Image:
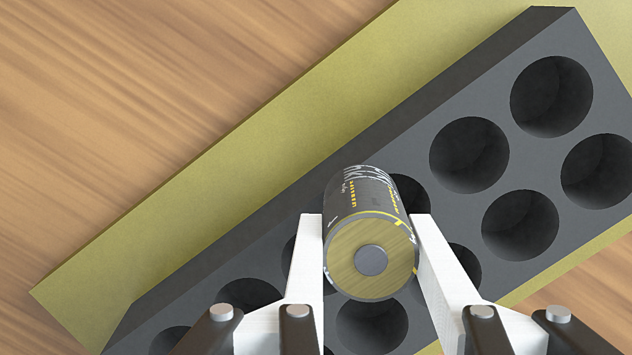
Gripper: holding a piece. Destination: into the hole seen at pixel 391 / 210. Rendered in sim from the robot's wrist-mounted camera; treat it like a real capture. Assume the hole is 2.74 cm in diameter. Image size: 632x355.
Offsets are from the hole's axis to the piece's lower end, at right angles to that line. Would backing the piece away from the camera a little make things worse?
No
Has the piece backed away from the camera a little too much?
No
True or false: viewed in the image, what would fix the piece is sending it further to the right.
True
